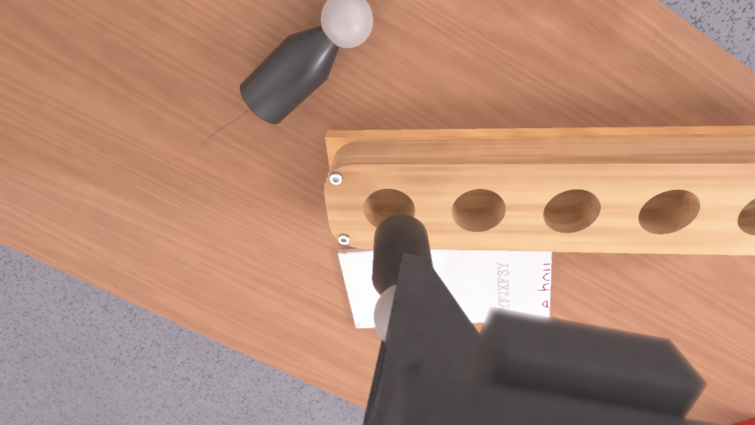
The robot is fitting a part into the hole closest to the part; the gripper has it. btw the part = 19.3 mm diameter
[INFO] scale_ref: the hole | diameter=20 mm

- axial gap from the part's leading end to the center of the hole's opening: 14.4 mm
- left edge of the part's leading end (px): (375, 236)
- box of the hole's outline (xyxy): [363, 188, 415, 230]
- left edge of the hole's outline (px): (363, 208)
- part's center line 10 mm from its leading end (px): (401, 252)

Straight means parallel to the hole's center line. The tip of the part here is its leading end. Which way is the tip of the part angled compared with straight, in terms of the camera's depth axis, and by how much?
Away from the camera, 12°
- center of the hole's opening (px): (389, 210)

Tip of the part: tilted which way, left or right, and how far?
3° to the left

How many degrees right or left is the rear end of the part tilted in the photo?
3° right.
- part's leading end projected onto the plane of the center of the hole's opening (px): (402, 214)
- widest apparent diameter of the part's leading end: 51 px
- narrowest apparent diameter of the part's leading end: 45 px

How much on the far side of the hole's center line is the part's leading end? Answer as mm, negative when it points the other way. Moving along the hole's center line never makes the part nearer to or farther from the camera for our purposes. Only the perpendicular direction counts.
1.2

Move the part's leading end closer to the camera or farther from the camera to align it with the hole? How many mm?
1.2 mm closer
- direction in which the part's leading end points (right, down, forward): [0.02, -0.42, 0.91]

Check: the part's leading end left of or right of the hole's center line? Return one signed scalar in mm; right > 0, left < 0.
5.3

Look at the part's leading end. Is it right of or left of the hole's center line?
right
